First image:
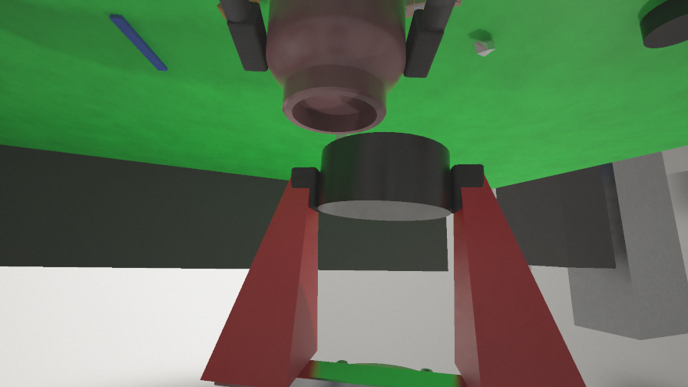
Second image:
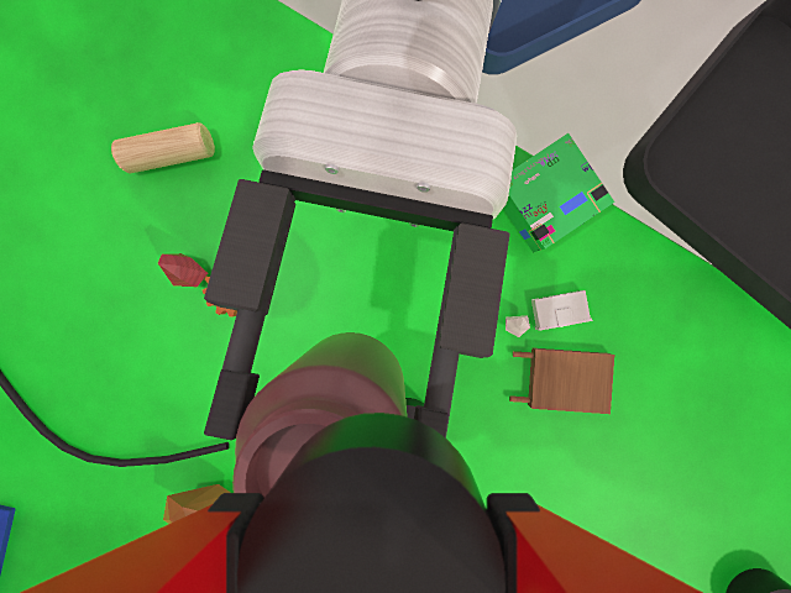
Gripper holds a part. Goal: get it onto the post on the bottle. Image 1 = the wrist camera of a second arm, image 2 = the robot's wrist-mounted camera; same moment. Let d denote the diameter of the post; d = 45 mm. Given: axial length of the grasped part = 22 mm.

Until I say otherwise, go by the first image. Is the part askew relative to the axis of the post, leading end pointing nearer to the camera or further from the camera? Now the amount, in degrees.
Further, 3°
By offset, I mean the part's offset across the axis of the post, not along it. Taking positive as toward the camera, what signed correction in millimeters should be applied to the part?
-6.1 mm
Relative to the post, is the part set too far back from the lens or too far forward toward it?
Too far forward toward the lens, 6.1 mm.
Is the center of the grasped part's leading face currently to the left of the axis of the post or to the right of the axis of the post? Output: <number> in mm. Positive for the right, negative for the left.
20.9
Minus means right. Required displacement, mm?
20.9 mm
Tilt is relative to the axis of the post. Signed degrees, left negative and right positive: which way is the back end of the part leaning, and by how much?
-2°
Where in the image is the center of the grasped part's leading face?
x=383, y=157
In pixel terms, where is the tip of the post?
x=334, y=116
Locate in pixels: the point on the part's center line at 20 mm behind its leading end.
x=382, y=206
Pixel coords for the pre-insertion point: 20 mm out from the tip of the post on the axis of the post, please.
x=333, y=160
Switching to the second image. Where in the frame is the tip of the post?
x=308, y=485
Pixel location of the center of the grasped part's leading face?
x=378, y=515
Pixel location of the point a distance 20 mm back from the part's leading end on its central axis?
x=371, y=573
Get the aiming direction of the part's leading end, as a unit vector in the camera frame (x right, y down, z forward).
[0.03, 0.01, 1.00]
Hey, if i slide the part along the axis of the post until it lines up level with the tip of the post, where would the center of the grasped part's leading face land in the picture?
x=381, y=473
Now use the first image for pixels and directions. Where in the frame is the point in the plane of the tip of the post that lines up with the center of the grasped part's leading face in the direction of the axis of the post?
x=383, y=110
